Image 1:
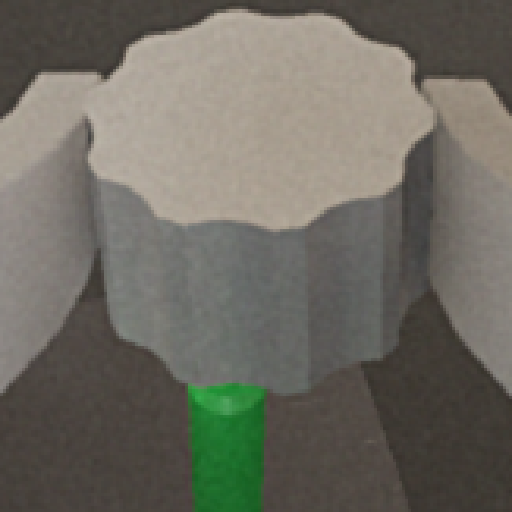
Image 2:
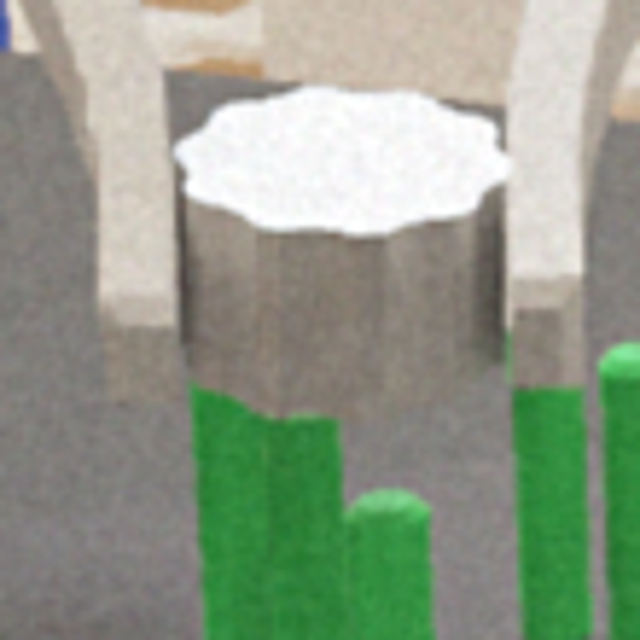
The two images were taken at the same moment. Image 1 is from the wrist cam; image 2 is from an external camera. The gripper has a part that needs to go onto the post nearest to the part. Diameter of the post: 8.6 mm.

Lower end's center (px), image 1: [265, 268]
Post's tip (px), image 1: [227, 372]
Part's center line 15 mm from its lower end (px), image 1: [258, 156]
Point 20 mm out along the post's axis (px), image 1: [227, 264]
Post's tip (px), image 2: [386, 500]
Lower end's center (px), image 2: [341, 347]
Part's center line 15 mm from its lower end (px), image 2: [342, 211]
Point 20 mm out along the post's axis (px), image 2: [377, 311]
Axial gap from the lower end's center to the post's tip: 17.0 mm
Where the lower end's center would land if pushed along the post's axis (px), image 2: [349, 507]
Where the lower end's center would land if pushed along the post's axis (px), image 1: [262, 359]
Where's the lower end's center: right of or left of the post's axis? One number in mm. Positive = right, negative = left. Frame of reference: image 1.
3.8
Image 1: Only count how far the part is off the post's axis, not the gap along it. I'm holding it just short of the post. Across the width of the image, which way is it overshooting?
To the right.
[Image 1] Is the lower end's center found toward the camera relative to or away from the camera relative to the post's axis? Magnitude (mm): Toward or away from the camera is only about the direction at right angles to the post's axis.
1.7 mm away
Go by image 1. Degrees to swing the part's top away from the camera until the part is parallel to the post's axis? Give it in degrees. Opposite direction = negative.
-10
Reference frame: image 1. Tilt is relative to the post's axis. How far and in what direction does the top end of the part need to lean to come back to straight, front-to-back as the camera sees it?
10° toward the camera
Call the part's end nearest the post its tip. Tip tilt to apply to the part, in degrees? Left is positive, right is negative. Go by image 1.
+3°
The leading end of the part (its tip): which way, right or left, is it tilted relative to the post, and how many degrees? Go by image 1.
Right, 3°
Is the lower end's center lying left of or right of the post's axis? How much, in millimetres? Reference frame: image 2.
3.8 mm left
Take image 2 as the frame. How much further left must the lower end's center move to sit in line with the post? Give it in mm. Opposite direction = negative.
-3.8
